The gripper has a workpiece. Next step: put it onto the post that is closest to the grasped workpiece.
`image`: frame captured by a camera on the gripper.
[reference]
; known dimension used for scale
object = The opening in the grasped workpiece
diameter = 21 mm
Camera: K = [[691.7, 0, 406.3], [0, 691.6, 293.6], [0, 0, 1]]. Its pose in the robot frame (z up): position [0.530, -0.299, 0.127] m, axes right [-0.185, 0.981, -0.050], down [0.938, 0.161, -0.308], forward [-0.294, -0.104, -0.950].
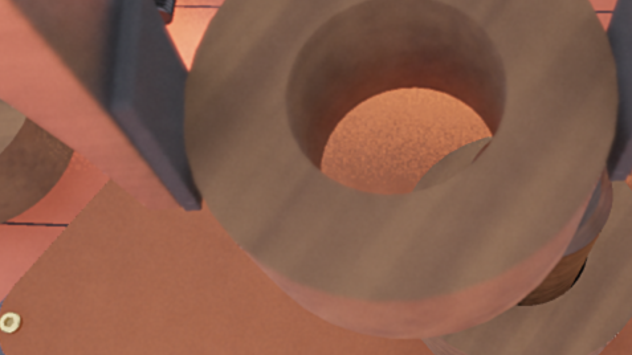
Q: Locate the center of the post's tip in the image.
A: (540, 183)
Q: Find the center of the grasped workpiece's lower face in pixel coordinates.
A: (409, 167)
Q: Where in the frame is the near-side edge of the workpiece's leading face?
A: (386, 338)
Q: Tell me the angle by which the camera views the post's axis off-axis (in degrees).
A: 28
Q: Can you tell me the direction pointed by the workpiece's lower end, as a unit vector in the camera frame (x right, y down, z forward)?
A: [0.08, 0.26, 0.96]
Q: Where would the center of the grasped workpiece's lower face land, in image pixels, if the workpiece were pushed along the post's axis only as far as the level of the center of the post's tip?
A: (412, 207)
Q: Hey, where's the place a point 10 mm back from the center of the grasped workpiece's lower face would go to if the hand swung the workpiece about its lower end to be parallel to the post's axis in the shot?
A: (404, 121)
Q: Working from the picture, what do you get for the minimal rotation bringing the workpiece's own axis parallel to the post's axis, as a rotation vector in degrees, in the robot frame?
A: [-1, -3, 0]
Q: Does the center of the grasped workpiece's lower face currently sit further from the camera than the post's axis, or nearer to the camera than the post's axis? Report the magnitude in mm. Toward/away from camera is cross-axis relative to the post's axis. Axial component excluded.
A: 5 mm nearer
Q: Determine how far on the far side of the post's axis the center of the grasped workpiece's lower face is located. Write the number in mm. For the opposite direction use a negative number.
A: -5
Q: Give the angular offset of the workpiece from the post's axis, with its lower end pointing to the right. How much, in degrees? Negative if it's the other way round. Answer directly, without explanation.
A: +1
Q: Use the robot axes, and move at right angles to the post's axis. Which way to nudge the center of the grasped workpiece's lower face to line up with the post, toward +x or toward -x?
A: -x
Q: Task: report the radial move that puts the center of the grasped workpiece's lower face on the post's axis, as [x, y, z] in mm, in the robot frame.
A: [-6.2, 16.1, 0.0]
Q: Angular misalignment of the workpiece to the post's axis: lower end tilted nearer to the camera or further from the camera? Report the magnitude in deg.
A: 3° further
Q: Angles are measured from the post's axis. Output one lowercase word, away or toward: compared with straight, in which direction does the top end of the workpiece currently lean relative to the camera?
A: toward
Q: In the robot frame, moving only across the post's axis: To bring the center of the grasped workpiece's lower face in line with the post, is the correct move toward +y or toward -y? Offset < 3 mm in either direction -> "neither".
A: +y
